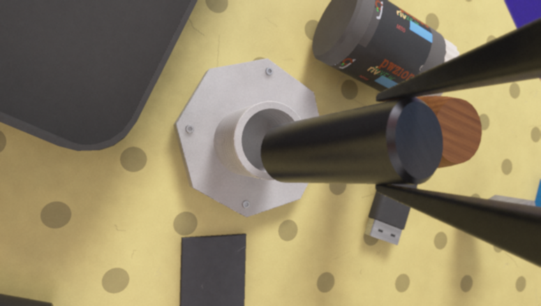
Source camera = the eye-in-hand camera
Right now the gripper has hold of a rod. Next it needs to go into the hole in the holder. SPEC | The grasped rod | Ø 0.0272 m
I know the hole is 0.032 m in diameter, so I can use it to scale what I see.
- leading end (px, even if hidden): (283, 153)
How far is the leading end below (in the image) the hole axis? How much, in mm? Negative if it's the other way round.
6.2
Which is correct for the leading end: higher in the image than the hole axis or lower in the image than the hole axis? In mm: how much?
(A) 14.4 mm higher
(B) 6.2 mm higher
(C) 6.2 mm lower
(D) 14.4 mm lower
C
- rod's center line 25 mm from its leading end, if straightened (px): (309, 154)
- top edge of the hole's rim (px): (271, 108)
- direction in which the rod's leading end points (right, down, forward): [-0.55, 0.06, 0.83]
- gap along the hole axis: 13.1 mm
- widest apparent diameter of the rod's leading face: 51 px
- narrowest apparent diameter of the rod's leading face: 41 px
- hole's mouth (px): (272, 140)
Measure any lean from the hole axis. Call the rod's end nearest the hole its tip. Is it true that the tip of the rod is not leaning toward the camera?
No
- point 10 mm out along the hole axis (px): (280, 140)
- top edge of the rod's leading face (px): (282, 128)
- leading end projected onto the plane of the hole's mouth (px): (272, 153)
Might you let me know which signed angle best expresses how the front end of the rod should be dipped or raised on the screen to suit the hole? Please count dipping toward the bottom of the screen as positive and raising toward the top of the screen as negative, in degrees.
-4°
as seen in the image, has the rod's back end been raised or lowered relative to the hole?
it's been raised.
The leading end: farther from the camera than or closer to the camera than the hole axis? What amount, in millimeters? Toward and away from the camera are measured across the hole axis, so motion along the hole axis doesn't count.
0.0 mm
